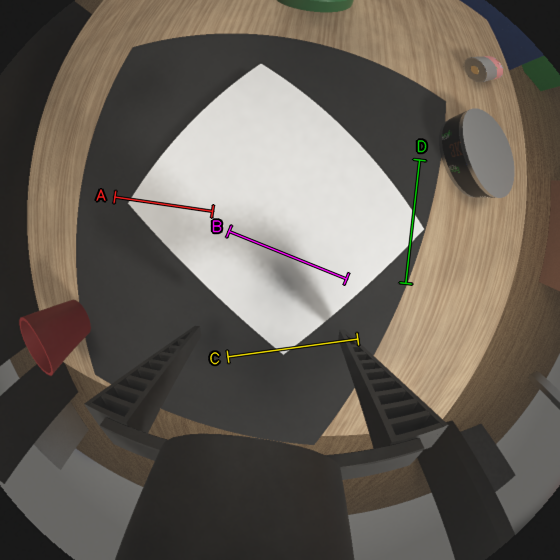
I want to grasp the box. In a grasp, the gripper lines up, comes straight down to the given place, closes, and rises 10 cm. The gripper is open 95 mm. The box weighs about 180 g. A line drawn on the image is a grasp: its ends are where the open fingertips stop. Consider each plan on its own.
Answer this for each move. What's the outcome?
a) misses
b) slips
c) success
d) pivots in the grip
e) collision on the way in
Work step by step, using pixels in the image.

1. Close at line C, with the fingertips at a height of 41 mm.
Open fingertips: [228, 356] and [357, 339]
Way in: clear.
Between the pads: nothing. They close 10 mm short of it.
Answer: a

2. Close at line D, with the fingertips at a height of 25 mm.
Open fingertips: [405, 283] and [419, 160]
Way in: clear.
The fingers overlap it by 5 mm from their tips.
They meet a corner or a slope.
That's too steep for friction to hold.
Answer: b
